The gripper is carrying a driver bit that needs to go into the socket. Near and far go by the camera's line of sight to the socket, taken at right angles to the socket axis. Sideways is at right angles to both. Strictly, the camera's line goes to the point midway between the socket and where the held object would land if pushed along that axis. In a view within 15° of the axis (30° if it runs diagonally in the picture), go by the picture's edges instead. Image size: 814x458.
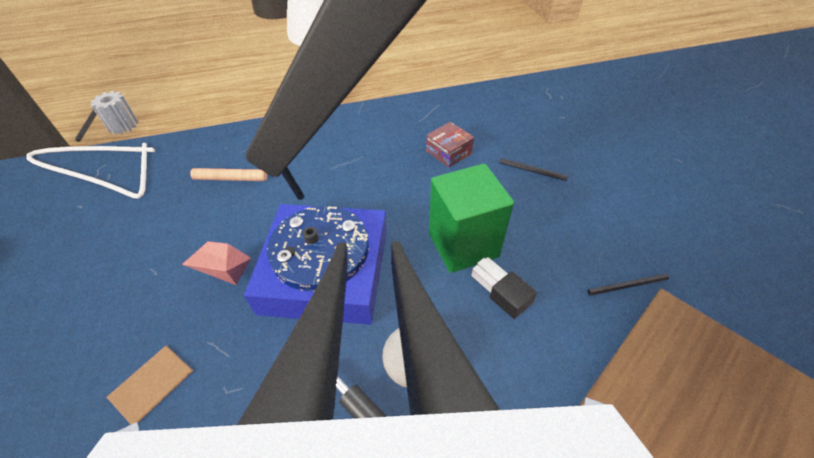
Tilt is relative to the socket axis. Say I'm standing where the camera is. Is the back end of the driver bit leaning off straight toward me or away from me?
Toward
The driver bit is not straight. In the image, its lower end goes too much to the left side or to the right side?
right
